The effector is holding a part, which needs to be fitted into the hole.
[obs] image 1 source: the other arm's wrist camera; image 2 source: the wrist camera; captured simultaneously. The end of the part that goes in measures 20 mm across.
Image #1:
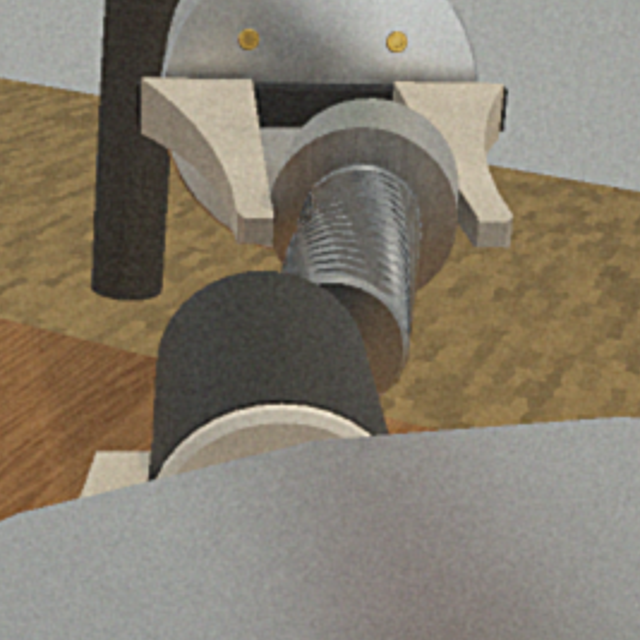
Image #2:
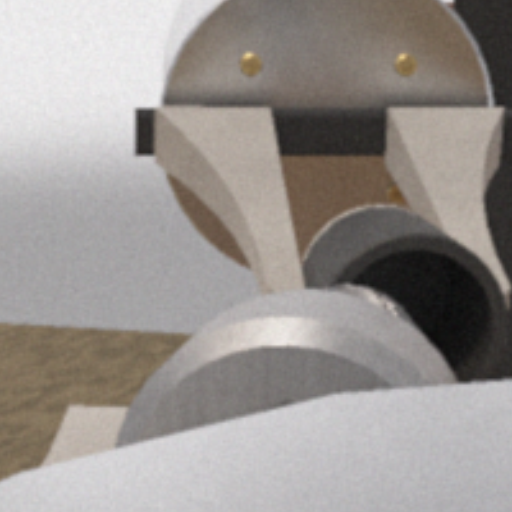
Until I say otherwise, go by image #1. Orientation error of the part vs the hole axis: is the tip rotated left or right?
left
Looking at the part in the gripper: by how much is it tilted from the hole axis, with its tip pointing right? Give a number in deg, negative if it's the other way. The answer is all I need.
-11
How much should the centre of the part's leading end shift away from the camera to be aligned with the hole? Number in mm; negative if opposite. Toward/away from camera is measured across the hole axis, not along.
-4.0
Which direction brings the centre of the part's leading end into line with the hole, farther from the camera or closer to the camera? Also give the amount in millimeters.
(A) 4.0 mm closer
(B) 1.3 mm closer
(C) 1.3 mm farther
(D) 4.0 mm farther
A
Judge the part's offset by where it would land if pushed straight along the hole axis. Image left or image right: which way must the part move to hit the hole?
Image left
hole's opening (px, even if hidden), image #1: (260, 367)
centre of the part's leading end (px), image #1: (333, 346)
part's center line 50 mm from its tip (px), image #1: (361, 217)
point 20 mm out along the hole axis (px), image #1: (253, 305)
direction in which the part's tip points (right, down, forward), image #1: [-0.17, 0.45, -0.88]
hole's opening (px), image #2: (414, 327)
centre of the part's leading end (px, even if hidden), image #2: (347, 358)
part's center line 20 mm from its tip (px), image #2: (334, 389)
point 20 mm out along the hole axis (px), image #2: (439, 358)
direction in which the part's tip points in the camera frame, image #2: [0.19, -0.16, 0.97]
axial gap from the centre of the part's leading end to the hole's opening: 11.1 mm
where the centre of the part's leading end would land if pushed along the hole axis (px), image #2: (338, 341)
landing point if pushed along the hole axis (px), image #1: (342, 382)
